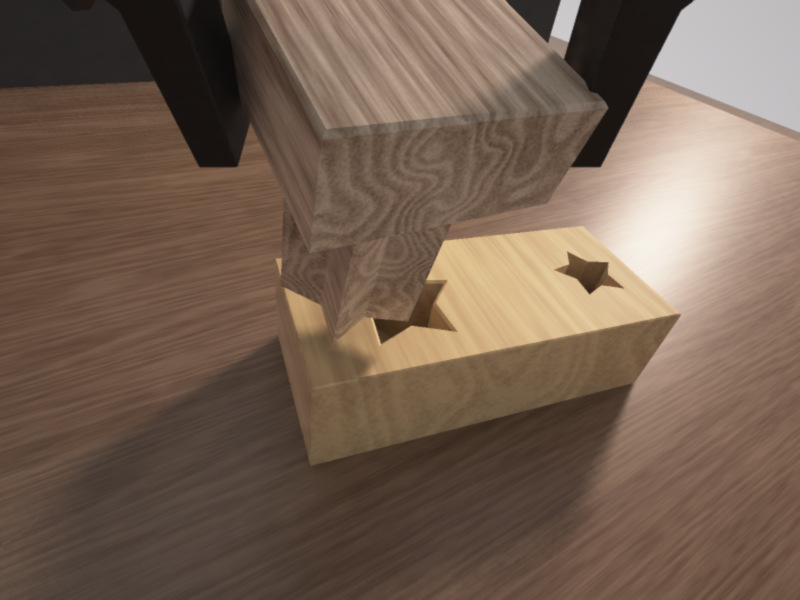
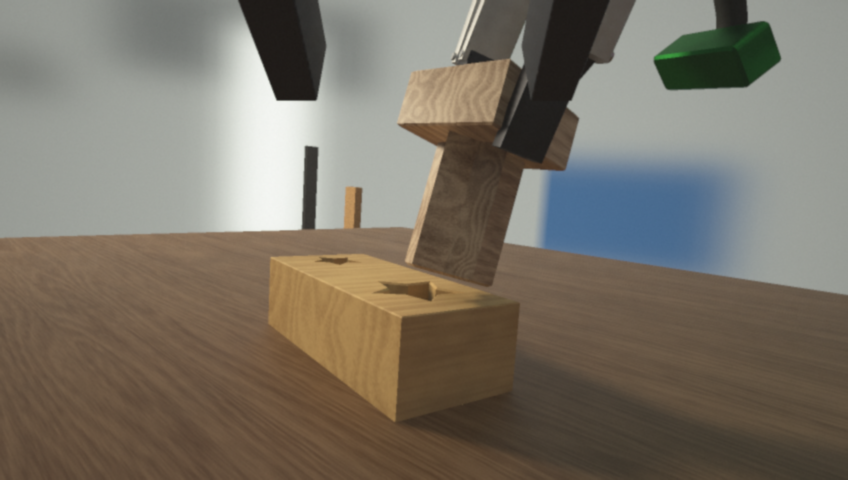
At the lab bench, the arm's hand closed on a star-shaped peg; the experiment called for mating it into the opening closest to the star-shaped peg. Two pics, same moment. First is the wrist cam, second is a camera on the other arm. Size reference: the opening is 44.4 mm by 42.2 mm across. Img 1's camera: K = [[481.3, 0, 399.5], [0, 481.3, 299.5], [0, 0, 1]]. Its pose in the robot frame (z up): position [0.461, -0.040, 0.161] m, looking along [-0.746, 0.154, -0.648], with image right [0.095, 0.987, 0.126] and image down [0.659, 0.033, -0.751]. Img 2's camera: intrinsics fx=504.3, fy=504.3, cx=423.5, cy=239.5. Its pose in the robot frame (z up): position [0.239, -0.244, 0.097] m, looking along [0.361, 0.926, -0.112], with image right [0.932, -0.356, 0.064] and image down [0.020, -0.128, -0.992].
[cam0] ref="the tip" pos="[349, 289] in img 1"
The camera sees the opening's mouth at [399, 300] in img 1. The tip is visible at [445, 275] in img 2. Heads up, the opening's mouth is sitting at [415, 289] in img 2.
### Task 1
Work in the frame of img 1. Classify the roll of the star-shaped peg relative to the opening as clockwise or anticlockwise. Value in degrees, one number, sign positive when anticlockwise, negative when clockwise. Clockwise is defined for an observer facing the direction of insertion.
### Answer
8
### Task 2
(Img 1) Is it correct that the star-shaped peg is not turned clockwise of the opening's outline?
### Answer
Yes
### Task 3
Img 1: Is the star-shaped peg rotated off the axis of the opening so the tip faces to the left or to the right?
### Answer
left
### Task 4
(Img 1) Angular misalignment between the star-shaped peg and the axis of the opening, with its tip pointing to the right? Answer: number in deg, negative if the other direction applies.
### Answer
-6
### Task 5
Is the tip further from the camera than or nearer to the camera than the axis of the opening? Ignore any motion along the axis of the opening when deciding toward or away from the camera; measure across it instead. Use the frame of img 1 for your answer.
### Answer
nearer
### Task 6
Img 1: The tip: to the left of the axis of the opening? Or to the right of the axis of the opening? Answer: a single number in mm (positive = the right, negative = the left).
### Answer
-18
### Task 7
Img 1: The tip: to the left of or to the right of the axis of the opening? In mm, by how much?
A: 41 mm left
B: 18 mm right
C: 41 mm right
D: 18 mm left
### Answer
D
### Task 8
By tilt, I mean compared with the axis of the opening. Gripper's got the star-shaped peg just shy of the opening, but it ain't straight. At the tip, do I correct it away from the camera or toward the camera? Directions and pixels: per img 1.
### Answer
Toward
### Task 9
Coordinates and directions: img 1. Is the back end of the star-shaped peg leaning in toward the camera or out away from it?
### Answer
toward
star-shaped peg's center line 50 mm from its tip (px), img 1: [375, 178]
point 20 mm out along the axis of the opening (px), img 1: [406, 257]
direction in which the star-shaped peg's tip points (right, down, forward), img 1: [-0.22, 0.56, 0.80]
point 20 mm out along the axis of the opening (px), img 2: [417, 249]
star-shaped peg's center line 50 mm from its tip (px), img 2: [473, 173]
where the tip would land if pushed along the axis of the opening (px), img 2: [443, 298]
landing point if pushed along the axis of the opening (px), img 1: [347, 312]
